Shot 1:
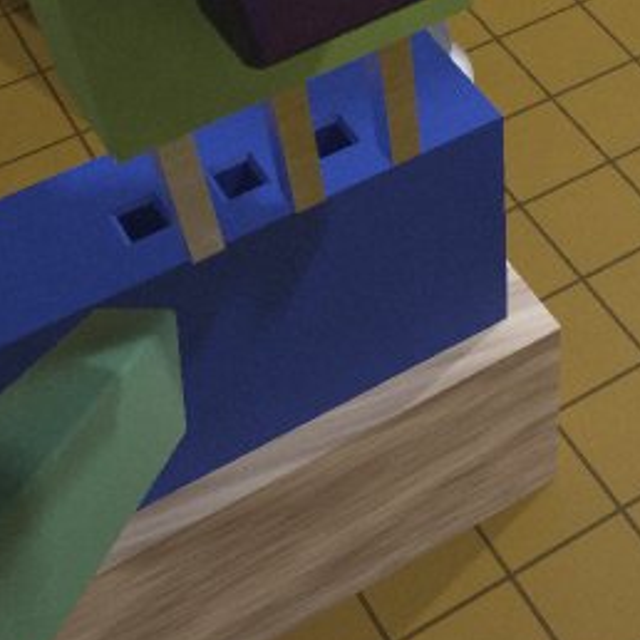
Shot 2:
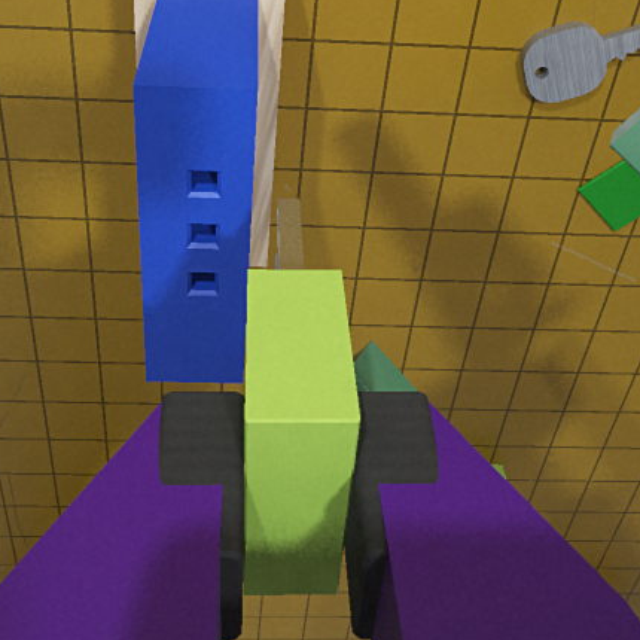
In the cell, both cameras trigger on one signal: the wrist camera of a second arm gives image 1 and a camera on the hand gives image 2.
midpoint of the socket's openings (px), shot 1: (236, 176)
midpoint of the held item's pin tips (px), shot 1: (303, 196)
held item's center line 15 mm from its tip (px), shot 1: (282, 95)
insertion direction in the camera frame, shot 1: [-0.01, 0.62, 0.79]
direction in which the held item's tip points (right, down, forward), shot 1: [-0.01, 0.62, 0.79]
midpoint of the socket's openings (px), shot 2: (203, 236)
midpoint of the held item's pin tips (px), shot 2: (285, 261)
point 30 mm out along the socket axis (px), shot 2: (191, 365)
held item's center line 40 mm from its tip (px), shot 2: (294, 470)
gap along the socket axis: 8.9 mm
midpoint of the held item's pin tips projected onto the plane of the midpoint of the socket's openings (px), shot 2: (284, 227)
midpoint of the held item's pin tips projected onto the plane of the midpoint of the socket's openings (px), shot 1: (314, 248)
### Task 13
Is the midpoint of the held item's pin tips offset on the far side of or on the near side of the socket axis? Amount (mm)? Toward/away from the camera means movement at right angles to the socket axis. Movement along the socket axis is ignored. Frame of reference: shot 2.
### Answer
near side, 2.4 mm
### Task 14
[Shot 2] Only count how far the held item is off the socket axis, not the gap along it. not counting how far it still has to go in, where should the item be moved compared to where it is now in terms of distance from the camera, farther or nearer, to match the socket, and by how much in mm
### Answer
farther, 2.4 mm
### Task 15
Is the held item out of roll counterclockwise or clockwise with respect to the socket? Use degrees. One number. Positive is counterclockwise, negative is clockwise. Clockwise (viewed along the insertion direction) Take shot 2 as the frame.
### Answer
2
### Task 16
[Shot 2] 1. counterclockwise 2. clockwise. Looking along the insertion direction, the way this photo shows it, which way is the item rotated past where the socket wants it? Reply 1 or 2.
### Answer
1
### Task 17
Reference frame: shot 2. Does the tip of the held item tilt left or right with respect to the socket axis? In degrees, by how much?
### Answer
0 degrees
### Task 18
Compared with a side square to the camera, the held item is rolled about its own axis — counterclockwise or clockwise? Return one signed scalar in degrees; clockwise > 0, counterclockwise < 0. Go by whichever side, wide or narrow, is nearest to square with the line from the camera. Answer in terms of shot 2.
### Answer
4
